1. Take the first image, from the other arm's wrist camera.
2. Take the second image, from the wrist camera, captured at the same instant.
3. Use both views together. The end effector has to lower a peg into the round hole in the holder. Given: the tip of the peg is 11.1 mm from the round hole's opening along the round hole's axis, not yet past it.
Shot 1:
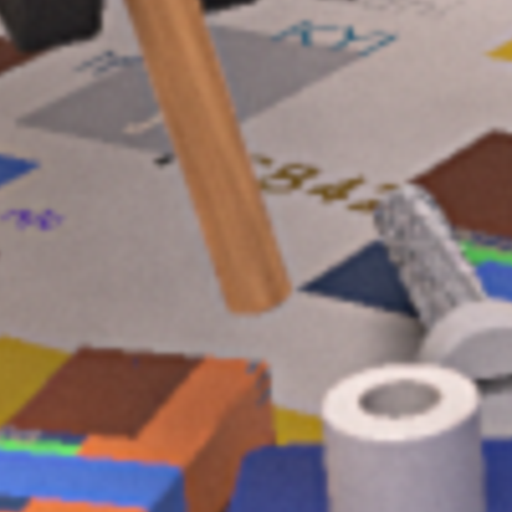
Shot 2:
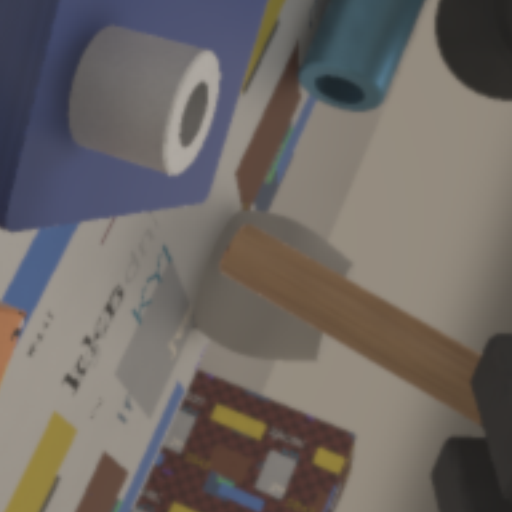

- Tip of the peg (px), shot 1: (260, 300)
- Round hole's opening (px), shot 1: (399, 398)
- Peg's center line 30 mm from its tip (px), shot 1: (179, 55)
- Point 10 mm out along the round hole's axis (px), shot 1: (393, 316)
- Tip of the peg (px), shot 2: (232, 246)
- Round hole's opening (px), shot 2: (194, 114)
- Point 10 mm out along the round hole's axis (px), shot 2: (264, 135)
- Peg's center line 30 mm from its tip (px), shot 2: (447, 370)
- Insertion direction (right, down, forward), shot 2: [-0.86, -0.32, 0.39]
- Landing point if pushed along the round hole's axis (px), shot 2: (156, 219)
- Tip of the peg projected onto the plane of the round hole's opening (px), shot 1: (269, 391)
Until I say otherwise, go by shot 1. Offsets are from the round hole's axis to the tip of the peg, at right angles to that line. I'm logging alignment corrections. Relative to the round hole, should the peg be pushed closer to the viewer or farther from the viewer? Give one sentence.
It should be pushed closer to the viewer.
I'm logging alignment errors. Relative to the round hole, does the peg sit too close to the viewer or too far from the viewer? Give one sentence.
It sits too far from the viewer.
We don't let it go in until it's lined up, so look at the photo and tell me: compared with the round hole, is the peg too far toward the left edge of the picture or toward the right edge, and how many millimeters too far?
Toward the left edge, 14.2 mm
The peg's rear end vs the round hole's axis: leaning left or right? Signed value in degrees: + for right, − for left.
-12
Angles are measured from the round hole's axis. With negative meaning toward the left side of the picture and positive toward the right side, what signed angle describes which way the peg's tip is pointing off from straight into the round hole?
+12°
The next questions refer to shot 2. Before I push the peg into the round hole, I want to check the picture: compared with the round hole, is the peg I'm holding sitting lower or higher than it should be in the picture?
lower
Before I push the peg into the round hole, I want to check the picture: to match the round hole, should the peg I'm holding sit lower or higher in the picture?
higher
